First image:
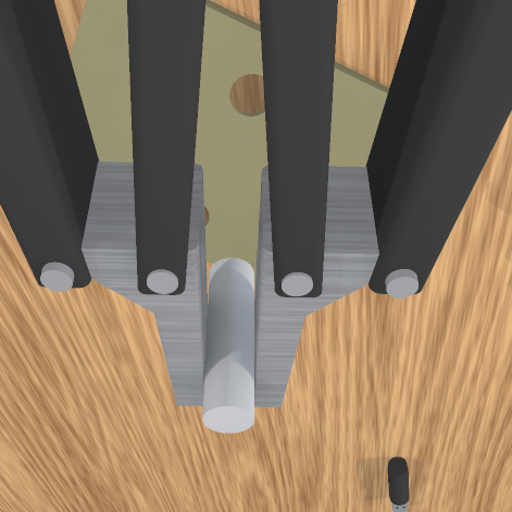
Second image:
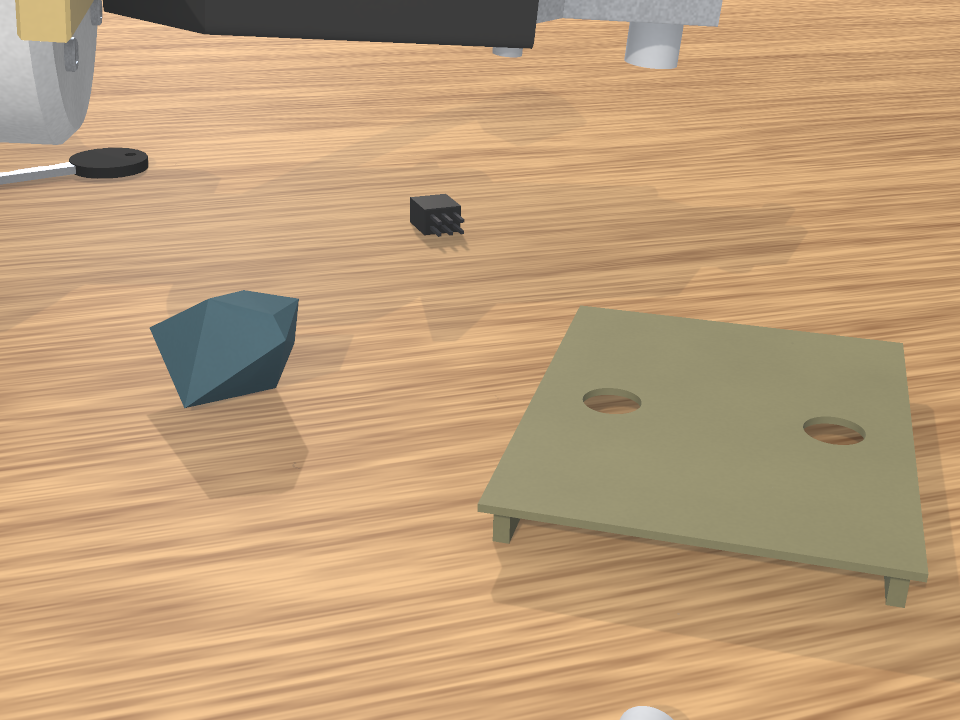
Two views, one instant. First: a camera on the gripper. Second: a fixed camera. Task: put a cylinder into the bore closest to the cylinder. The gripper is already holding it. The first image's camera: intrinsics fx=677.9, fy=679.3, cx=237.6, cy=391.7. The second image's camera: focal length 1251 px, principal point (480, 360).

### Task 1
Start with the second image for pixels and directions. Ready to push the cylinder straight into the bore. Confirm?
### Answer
Not yet. Swing the cylinder's back end 4° left, pivoting on its leading end. Move the cylinder 2 mm left and 6 mm away from the camera. Then push it straight in.
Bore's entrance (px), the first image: (251, 95)
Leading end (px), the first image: (231, 273)
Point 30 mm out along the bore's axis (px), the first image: (255, 161)
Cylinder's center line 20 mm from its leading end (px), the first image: (230, 352)
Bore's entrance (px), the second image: (612, 400)
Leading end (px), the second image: (650, 62)
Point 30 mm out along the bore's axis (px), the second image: (622, 259)
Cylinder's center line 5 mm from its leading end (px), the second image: (655, 33)
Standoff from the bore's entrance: 68 mm
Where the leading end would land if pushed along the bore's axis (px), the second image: (623, 414)
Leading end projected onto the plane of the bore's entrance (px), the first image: (228, 97)

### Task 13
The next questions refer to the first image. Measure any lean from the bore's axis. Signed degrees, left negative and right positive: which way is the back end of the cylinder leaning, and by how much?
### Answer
-2°

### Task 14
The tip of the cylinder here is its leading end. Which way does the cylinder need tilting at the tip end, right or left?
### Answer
Left
